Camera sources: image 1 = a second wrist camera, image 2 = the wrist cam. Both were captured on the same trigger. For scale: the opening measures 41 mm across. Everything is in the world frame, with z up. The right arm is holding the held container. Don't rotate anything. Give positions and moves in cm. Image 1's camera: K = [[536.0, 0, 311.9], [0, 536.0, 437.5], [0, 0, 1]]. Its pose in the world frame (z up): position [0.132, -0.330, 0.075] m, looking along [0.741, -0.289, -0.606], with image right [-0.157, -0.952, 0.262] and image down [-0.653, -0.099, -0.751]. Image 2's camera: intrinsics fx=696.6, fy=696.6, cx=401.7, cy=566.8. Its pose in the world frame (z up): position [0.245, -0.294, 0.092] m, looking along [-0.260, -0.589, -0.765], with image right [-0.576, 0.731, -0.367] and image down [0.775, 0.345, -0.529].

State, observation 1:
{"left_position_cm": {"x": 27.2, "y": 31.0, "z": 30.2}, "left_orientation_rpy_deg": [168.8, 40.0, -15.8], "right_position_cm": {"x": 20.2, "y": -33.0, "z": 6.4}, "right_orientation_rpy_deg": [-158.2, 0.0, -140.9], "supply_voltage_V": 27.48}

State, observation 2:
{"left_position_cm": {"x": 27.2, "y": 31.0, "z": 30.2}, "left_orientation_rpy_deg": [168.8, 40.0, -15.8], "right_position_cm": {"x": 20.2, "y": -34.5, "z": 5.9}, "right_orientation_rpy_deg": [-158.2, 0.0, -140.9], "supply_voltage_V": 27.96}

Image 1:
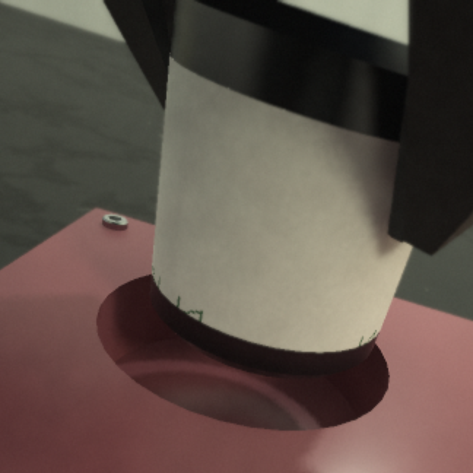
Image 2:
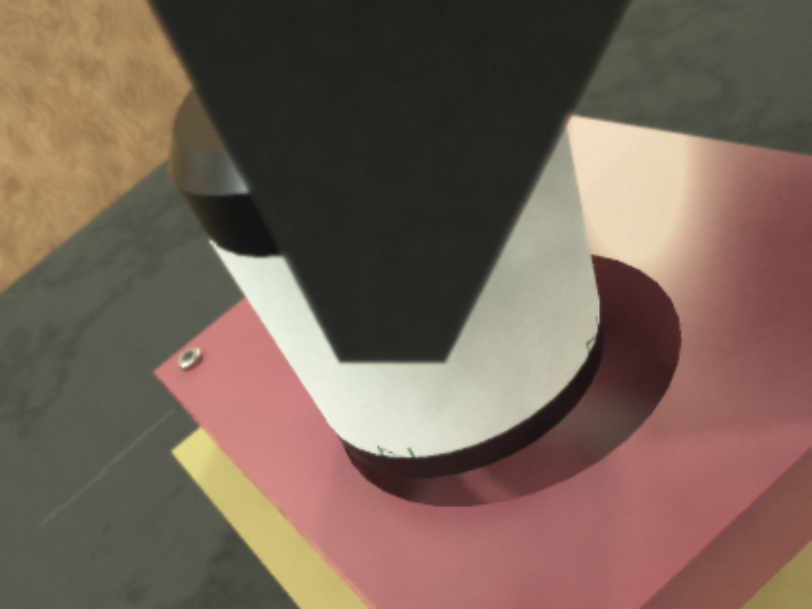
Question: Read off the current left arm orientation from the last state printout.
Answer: [168.8, 40.0, -15.8]

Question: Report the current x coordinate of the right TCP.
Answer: 20.2
